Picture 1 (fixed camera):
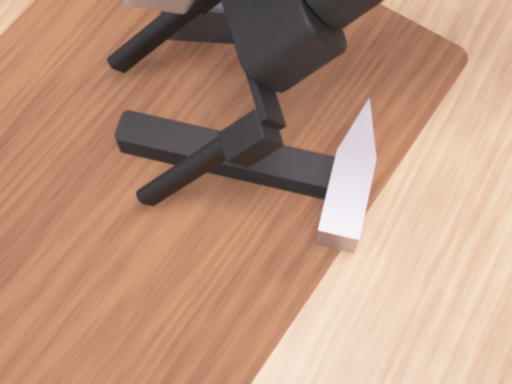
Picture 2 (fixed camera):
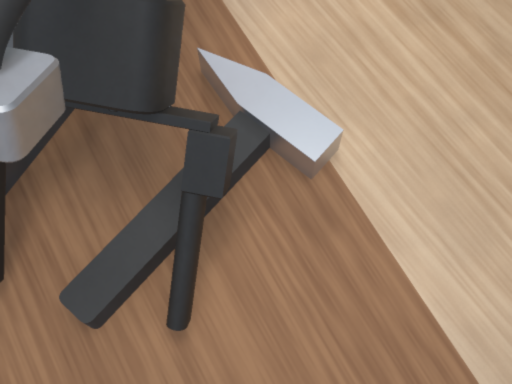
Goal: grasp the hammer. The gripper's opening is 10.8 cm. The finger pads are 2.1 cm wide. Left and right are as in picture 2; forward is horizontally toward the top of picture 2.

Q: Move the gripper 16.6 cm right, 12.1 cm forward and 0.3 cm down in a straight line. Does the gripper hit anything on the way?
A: Yes
